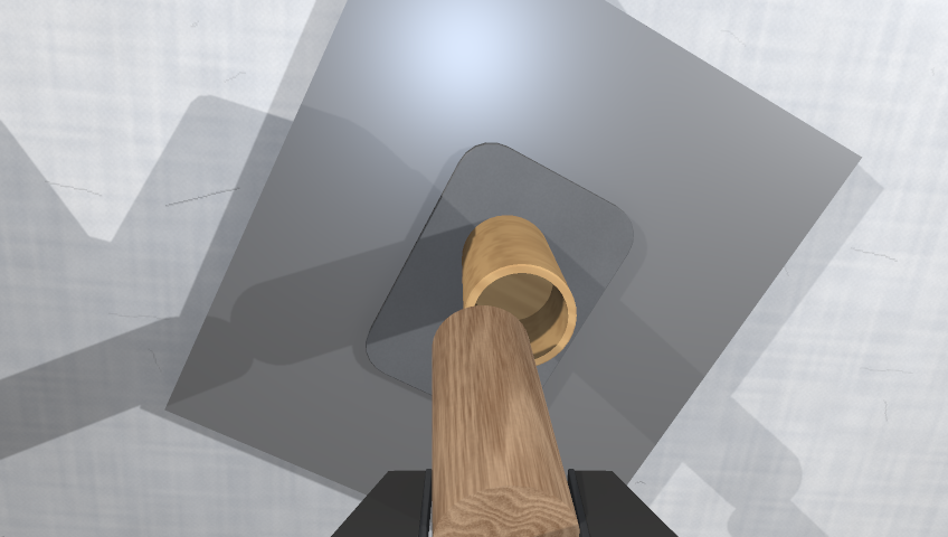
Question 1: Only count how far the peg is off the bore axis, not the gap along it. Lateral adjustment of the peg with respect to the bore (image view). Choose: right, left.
Right
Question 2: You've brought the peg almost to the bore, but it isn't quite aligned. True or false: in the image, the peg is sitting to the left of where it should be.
True
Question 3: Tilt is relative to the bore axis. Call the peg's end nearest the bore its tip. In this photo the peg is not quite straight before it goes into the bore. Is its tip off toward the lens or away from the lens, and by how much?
Toward the lens, 6°
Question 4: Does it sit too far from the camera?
Yes.
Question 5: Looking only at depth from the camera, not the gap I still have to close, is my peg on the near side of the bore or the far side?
It's on the far side.
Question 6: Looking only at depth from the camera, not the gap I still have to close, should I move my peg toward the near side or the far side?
Toward the near side.
